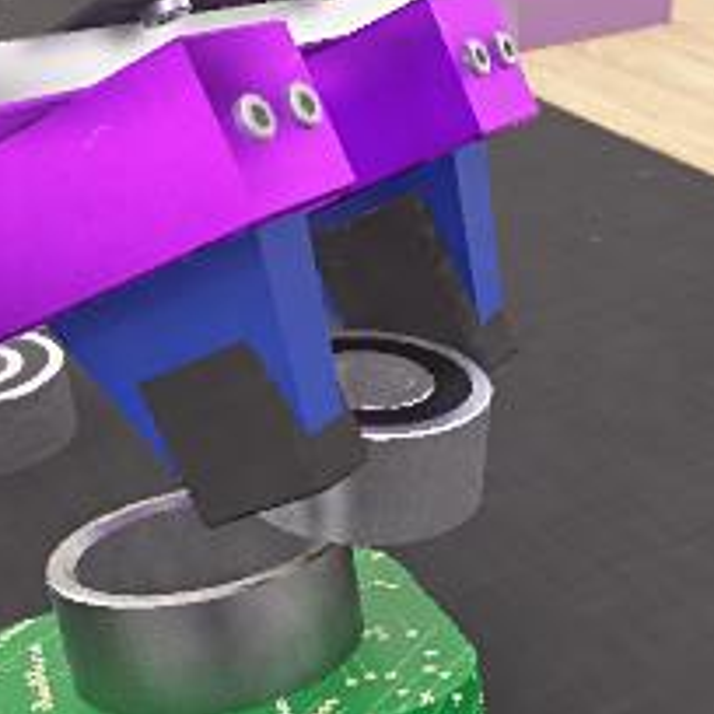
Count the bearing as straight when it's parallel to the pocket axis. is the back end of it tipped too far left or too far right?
right
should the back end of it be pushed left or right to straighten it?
left
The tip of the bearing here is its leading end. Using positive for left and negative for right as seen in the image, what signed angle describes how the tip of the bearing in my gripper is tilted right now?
9°
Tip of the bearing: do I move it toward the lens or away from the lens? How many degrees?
Toward the lens, 10°
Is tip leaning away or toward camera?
away
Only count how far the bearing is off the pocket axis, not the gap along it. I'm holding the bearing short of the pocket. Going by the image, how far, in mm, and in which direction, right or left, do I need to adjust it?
20.0 mm, left
